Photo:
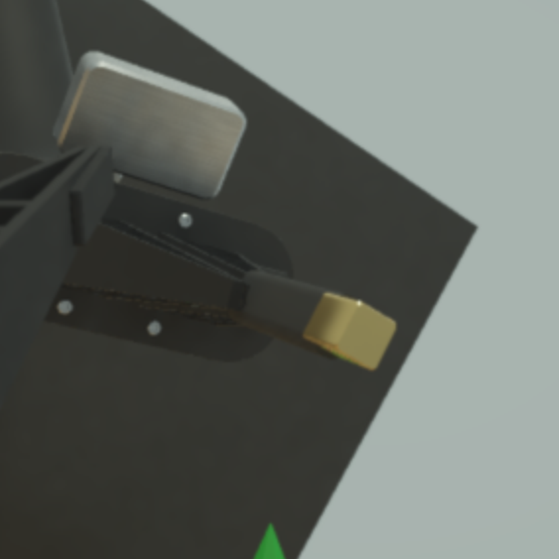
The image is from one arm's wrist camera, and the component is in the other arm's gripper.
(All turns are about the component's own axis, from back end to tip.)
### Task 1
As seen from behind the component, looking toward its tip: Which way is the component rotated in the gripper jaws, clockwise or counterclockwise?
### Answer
counterclockwise
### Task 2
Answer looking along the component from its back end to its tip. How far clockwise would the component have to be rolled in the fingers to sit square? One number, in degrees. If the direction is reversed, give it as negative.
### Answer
14
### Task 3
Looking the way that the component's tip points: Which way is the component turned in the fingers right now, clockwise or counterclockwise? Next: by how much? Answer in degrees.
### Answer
counterclockwise, 14°
